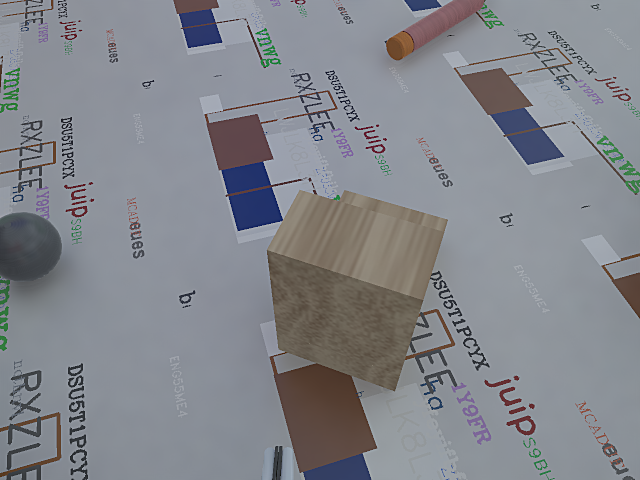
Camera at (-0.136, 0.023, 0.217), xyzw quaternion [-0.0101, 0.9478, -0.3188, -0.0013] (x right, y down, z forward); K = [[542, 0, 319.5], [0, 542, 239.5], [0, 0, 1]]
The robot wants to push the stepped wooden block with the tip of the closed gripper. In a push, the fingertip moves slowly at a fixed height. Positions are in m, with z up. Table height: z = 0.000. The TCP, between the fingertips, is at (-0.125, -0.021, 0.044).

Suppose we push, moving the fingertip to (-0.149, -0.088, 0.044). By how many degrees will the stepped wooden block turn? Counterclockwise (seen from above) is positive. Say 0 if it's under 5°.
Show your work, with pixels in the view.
The push goes from (279, 468) to (354, 285).
In the view, it goes mostly up.
The center of mass is at (359, 284). Projected to the push's height, it's at (362, 262).
The push's line passes through the center of mass.
Pushing up, through the center of mass, slides it with almost no turn.
Answer: 0

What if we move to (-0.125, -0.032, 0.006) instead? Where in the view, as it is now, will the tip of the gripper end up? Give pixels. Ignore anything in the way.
(286, 465)

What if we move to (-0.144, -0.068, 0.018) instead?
(340, 362)

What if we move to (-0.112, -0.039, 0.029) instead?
(249, 423)

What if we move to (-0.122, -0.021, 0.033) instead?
(274, 477)

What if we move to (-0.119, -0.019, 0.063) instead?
(255, 455)

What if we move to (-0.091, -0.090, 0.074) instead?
(189, 226)

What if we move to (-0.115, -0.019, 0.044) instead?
(248, 476)
